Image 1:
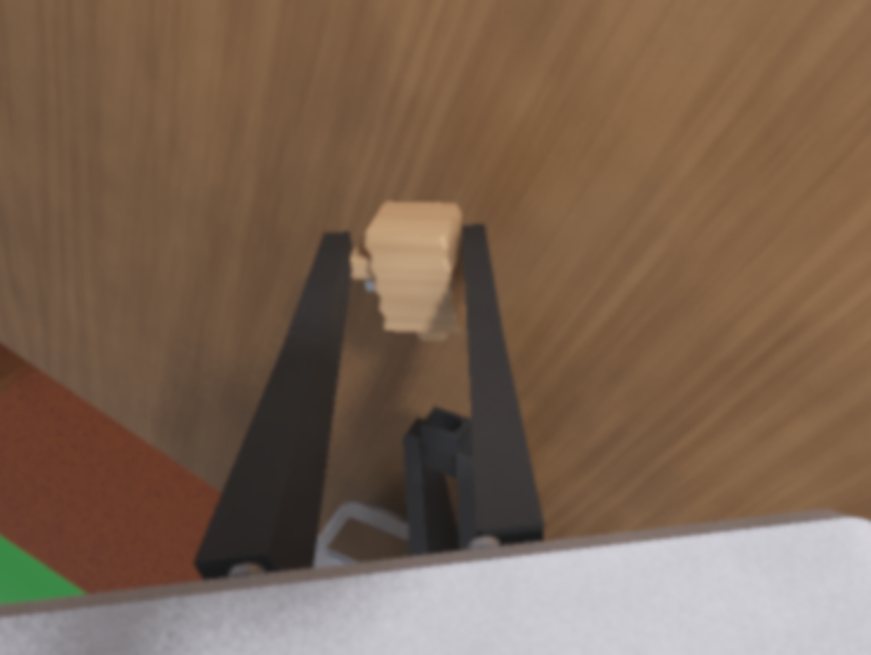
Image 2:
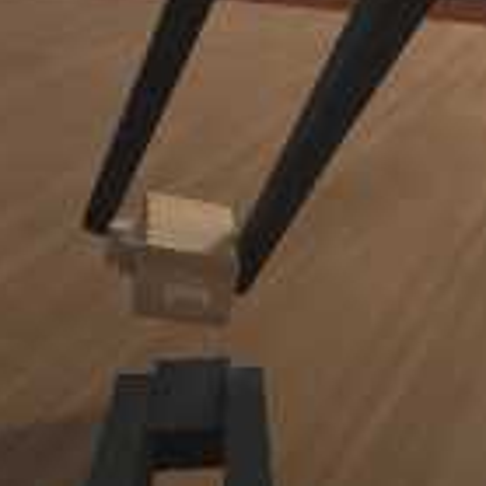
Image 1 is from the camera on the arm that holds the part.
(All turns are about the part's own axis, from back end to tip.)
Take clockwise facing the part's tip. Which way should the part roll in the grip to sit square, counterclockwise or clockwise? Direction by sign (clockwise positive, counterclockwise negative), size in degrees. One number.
14
